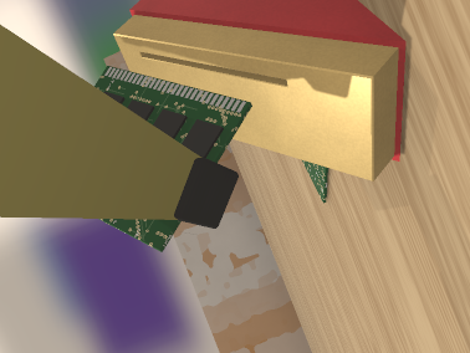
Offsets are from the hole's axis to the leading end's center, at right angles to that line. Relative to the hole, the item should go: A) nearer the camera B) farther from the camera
A
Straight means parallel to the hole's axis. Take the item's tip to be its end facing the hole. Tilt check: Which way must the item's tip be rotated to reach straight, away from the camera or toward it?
The tip must be rotated 8° away from the camera.
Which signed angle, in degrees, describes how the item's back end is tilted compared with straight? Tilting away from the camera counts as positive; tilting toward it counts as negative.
+8°
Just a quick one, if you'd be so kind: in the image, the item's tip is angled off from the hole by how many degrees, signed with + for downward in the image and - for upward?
-13°
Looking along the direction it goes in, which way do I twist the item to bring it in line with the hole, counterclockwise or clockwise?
Twist it 3° counterclockwise.
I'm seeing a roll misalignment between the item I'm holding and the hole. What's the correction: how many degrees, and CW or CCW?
3° CCW
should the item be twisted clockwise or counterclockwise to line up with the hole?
counterclockwise
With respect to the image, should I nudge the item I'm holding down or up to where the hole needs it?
down
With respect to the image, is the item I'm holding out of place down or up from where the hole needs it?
up
